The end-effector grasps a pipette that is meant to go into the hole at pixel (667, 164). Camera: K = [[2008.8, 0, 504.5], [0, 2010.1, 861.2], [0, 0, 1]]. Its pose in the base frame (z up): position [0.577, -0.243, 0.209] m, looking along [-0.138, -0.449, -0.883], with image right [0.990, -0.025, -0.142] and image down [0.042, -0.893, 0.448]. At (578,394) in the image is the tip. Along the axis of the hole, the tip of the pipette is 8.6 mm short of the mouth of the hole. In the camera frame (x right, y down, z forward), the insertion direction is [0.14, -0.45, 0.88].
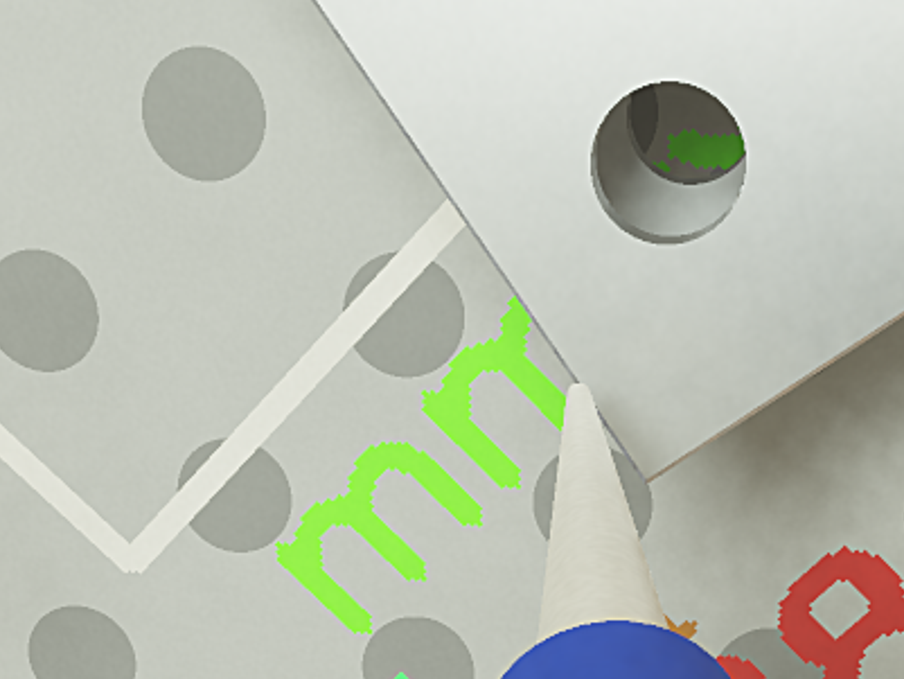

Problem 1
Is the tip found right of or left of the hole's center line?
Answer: left
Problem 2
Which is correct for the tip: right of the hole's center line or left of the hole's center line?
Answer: left
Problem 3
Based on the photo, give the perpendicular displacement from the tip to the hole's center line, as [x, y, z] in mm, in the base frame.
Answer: [5.8, 14.9, 0.0]
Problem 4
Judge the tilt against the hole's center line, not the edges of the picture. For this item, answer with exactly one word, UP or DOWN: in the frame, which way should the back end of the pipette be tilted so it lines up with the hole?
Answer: UP
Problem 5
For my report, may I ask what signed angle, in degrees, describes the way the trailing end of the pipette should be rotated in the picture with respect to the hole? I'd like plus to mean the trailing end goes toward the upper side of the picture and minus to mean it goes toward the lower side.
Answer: +4°
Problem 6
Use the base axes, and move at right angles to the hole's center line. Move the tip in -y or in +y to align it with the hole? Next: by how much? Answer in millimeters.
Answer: +y, 14.9 mm
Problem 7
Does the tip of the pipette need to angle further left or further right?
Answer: Further right
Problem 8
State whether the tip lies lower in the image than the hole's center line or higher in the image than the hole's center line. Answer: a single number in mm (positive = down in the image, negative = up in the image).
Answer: 15.0
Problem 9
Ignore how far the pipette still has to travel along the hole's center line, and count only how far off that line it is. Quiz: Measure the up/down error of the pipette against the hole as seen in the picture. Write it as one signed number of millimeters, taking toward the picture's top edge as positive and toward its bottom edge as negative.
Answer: -15.0 mm
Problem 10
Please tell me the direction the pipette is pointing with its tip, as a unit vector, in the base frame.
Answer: [-0.14, 0.07, -0.99]
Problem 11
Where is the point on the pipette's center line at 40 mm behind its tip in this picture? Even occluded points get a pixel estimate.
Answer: (601,618)
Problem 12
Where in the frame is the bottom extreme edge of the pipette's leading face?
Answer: (578,406)
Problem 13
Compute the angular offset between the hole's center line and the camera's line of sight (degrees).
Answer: 9°
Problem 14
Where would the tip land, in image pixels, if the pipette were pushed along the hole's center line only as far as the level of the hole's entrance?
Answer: (590,367)
